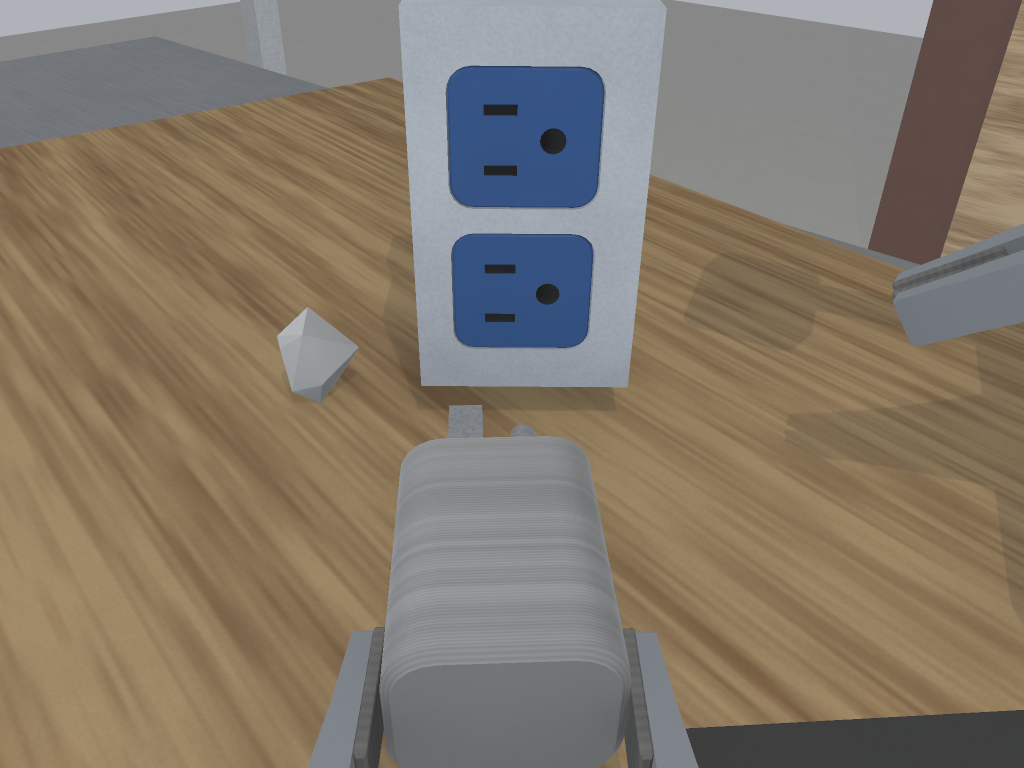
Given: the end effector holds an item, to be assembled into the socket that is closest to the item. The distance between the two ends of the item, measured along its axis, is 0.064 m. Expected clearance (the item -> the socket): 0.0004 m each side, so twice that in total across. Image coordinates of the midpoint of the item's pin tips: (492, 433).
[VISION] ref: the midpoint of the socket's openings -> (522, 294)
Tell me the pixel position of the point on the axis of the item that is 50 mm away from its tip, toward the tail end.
(502, 638)
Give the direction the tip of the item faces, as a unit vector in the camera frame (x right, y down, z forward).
[-0.05, -0.55, 0.83]
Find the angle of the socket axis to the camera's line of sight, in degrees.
28°
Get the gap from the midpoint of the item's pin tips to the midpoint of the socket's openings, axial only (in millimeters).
42.1 mm
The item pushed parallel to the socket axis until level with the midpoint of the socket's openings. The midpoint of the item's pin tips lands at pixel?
(495, 326)
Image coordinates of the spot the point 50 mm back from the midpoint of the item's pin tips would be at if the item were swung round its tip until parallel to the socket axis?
(486, 638)
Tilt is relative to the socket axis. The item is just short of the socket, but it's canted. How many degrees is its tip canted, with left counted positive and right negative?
+3°
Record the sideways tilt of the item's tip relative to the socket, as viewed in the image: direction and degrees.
Left, 3°
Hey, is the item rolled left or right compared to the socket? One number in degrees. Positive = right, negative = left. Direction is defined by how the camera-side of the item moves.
0
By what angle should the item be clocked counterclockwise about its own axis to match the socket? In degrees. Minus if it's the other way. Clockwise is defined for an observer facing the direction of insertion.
0
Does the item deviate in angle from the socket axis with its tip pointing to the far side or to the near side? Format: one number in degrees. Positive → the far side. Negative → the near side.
0
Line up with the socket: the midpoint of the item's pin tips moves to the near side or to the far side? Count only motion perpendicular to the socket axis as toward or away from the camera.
Near side
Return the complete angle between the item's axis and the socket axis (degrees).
3°
